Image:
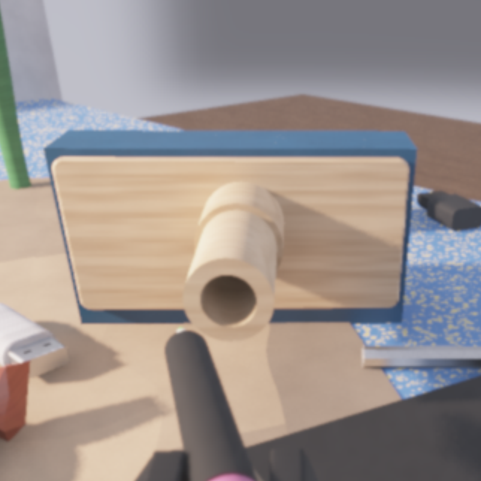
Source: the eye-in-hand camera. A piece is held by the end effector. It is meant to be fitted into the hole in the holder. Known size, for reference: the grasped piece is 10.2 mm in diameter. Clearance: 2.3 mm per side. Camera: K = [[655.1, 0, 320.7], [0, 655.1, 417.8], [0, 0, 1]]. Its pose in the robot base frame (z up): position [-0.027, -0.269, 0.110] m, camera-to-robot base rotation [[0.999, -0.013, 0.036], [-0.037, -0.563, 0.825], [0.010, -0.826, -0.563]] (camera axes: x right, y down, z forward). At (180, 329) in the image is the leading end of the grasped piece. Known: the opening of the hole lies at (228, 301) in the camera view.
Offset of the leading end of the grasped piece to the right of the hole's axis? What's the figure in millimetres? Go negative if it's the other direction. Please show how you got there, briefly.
Leading end at (180, 329), hole at (228, 301)
Gap along the axis ≈ 7.9 mm
Pushed straight in, it lands at (185, 315)
Its miss has a component of 38.8 px left
Scale that way ≈ 3.92 px/mm
Offset = 38.8 / 3.92 = 9.9 mm
Final answer: -9.9
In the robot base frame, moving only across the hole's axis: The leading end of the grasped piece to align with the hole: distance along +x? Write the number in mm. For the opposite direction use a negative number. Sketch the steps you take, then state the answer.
Move right ≈ 9.9 mm, along [0.95, 0.00, -0.31]
Move to the far side ≈ -7.3 mm, along [-0.31, 0.00, -0.95]
x: 9.9 × 0.95 + -7.3 × -0.31 = 11.7 mm
Final answer: 11.7
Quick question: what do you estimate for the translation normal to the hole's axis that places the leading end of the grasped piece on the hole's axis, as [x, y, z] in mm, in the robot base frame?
[11.7, 0.0, 3.9]
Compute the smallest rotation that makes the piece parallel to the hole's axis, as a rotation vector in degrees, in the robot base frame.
[7, 0, -14]
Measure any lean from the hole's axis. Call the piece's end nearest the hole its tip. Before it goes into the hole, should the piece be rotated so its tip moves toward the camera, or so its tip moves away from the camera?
It should be rotated so its tip moves toward the camera.
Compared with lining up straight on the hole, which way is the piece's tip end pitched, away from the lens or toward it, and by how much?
Away from the lens, 11°
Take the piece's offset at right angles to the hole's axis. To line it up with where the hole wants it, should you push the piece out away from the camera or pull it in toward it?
Pull in
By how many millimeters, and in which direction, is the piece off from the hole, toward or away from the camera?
7.3 mm away from the camera
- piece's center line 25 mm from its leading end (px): (191, 366)
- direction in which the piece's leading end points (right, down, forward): [-0.27, -0.44, 0.86]
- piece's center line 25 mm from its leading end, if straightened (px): (164, 380)
